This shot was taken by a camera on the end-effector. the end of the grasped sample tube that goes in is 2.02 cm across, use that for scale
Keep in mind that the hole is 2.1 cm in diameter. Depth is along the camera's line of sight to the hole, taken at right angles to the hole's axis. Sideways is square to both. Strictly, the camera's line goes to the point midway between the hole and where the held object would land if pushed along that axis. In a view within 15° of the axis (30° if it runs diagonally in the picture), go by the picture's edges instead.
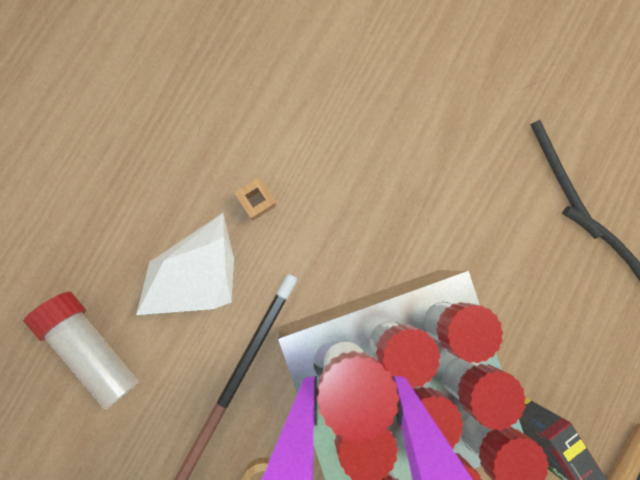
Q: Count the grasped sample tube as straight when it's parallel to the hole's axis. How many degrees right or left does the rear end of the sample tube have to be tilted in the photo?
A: 3° right.
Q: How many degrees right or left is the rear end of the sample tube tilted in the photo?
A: 3° left.
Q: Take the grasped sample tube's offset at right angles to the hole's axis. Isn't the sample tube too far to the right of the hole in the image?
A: Yes
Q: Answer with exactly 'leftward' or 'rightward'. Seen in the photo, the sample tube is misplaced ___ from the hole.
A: rightward
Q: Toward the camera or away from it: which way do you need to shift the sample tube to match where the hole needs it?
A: Away
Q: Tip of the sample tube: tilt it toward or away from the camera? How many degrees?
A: Toward, 7°
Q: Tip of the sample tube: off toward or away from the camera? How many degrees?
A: Away, 7°
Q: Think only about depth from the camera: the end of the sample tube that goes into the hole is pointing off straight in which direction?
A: Away from the camera
